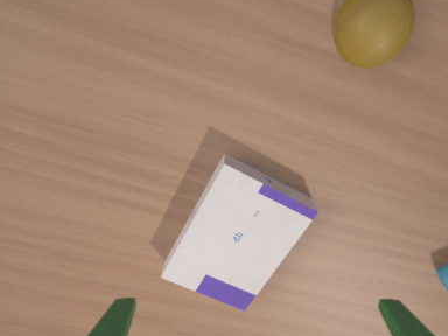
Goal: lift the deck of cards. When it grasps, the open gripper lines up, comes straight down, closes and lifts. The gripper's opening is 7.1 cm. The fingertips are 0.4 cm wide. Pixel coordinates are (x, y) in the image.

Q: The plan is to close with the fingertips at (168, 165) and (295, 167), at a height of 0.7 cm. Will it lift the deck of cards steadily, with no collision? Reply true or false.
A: false
